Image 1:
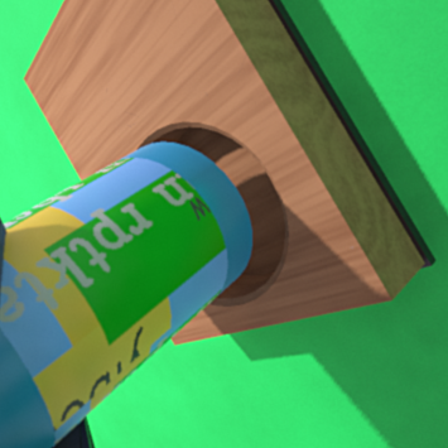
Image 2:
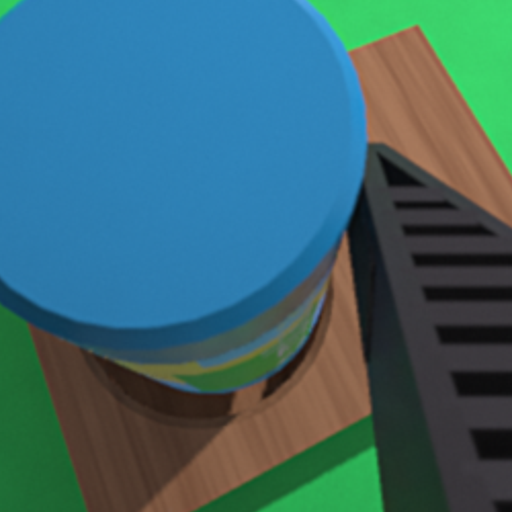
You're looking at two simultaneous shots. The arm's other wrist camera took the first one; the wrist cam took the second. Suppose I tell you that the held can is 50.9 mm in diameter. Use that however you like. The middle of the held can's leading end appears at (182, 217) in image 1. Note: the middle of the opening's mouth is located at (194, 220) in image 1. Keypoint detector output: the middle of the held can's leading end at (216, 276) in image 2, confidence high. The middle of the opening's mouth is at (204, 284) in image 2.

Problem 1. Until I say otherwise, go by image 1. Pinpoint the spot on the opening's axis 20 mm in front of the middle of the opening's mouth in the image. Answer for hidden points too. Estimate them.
(153, 243)
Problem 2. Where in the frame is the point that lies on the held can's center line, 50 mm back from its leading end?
(67, 299)
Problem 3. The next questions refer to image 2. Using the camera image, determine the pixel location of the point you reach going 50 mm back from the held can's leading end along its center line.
(193, 220)
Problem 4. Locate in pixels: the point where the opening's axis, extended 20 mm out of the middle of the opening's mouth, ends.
(204, 266)
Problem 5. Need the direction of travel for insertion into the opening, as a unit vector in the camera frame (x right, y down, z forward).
[-0.10, 0.44, 0.89]
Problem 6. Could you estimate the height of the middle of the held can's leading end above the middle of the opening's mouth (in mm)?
4.4 mm
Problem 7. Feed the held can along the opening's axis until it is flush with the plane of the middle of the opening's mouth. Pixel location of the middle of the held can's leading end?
(215, 280)
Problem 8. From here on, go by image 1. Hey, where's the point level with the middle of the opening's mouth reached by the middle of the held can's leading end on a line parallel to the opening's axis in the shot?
(190, 212)
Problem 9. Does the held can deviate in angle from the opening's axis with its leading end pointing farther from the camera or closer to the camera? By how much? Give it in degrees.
Closer, 2°
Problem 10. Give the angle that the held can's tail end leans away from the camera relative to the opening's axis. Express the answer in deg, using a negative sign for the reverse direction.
2
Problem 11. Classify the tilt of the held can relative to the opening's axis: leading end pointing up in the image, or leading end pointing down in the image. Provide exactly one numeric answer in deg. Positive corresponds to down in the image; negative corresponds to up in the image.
-5
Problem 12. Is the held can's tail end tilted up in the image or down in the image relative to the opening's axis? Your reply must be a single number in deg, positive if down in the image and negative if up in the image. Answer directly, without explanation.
5
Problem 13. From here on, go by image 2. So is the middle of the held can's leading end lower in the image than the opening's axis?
No
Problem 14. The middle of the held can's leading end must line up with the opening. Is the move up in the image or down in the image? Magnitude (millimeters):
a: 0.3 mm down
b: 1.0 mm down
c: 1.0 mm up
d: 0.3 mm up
b
